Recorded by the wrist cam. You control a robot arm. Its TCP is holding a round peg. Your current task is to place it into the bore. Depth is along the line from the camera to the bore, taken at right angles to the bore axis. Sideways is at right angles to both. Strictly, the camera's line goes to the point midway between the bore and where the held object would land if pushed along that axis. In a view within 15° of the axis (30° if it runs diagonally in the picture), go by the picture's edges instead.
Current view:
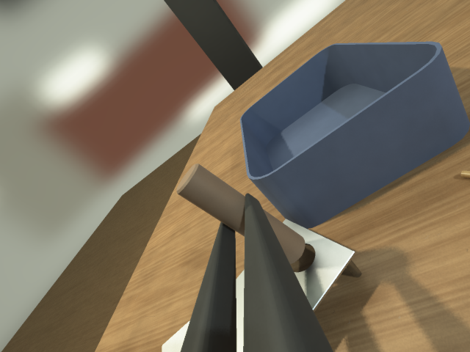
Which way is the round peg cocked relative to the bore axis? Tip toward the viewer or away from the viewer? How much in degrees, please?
toward, 5 degrees
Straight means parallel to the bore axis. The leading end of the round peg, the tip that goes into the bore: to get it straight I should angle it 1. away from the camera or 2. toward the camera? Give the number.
1
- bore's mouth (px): (300, 257)
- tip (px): (294, 250)
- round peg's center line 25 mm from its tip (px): (266, 230)
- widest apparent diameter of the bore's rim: 32 px
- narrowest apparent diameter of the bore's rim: 24 px
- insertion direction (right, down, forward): [0.62, 0.69, 0.37]
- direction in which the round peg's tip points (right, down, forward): [0.77, 0.57, 0.30]
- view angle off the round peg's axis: 53 degrees
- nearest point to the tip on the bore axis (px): (294, 251)
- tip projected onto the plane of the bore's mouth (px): (300, 256)
